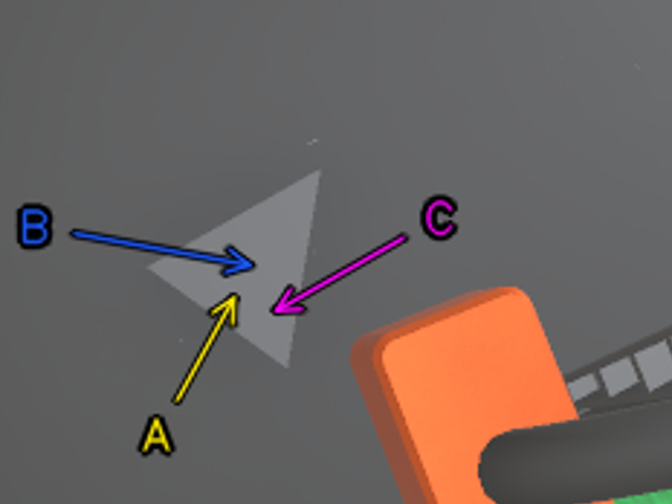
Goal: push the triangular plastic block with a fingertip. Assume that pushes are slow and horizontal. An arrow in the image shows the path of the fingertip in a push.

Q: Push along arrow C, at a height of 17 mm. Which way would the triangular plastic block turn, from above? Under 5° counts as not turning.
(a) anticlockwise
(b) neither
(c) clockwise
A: c
